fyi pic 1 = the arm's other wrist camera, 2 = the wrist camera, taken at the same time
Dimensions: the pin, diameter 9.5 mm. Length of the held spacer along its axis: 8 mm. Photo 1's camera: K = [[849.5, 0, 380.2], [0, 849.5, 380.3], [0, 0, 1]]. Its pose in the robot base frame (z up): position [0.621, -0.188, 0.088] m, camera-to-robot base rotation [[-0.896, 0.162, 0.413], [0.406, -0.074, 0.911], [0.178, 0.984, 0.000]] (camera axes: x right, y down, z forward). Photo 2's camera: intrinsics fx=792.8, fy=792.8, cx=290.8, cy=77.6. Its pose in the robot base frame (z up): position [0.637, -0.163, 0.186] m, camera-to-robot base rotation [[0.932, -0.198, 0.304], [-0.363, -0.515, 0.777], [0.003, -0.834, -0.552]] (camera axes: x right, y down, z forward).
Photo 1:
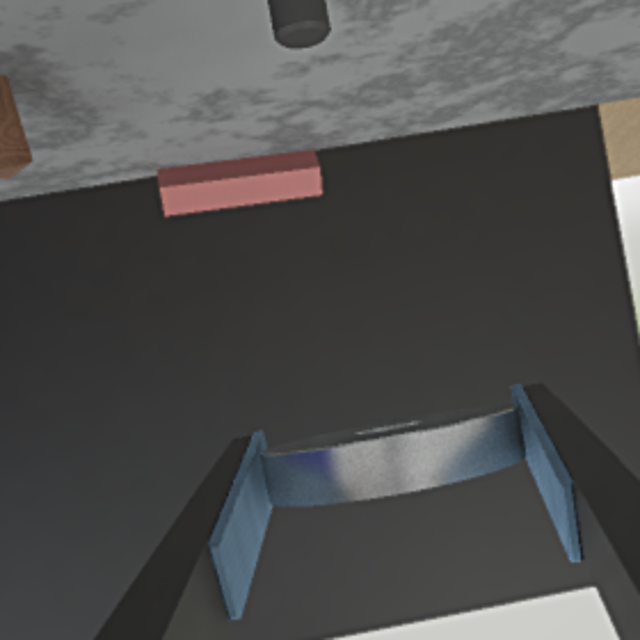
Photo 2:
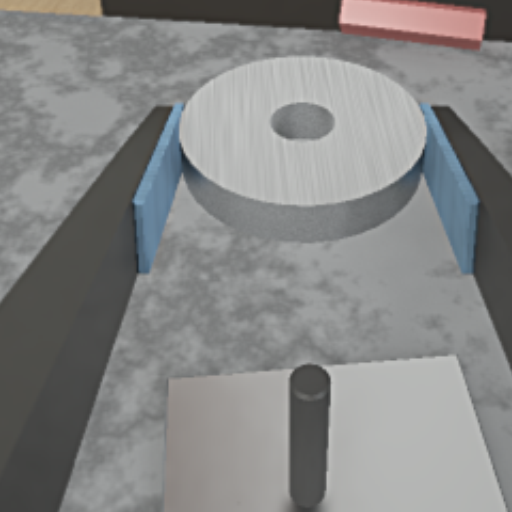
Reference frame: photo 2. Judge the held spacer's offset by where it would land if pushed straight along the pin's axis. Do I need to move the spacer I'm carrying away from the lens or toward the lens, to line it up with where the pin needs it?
I need to move it away from the lens.
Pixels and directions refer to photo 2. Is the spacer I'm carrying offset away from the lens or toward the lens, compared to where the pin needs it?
It's offset toward the lens.
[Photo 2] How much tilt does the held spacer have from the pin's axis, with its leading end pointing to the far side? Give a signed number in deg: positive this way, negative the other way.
0.0
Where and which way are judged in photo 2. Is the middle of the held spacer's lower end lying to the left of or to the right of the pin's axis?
Left
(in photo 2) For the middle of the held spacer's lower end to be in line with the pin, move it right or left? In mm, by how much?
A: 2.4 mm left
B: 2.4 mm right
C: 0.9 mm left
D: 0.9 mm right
B
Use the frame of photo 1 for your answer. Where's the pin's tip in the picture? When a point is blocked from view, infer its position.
(303, 38)
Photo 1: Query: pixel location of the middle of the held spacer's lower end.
(388, 427)
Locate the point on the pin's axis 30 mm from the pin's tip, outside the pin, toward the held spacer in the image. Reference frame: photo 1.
(335, 217)
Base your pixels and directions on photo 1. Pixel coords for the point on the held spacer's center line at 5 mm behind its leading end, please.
(394, 458)
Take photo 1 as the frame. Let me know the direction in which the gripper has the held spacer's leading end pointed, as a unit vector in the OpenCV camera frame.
[-0.18, -0.98, 0.00]
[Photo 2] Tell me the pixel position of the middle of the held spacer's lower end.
(302, 157)
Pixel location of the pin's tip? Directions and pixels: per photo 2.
(310, 379)
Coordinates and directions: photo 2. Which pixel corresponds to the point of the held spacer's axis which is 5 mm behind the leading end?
(302, 135)
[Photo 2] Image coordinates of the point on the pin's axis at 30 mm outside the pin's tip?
(312, 288)
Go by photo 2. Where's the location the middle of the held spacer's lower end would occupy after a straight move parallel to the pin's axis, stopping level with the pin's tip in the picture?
(299, 387)
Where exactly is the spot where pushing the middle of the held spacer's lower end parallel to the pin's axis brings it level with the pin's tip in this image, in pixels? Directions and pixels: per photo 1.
(316, 30)
